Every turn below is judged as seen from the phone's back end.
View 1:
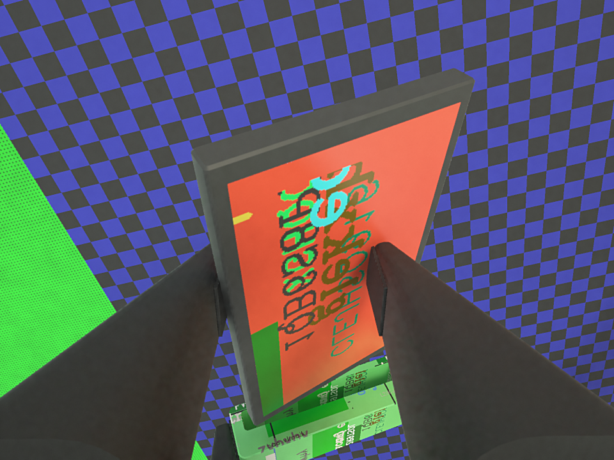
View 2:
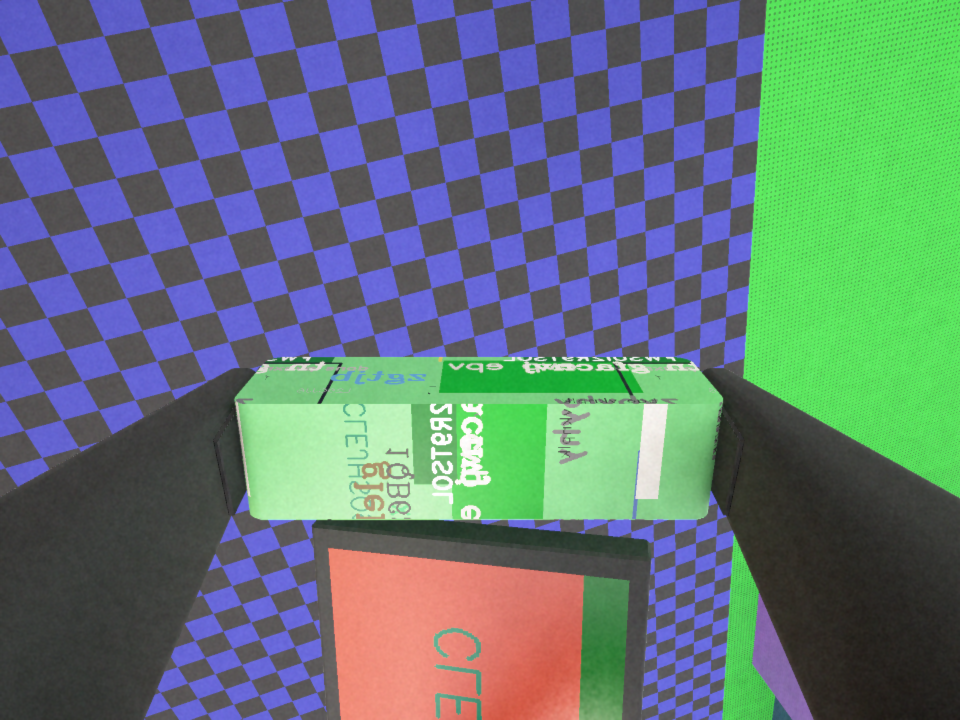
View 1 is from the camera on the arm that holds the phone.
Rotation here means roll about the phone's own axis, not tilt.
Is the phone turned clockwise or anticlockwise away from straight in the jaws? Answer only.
anticlockwise
